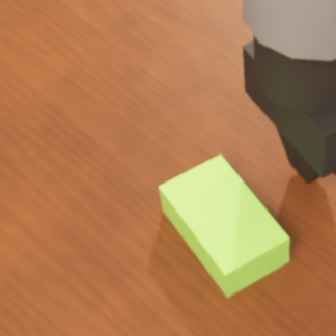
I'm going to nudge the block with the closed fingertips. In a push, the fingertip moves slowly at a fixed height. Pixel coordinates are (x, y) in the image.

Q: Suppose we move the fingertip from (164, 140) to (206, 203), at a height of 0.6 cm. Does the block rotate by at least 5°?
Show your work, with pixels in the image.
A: In the image, it goes mostly down.
The center of mass is at (223, 223). Projected to the push's height, it's at (224, 229).
The push's line passes through the center of mass.
Pushing down, through the center of mass, slides it with almost no turn.
Answer: No.
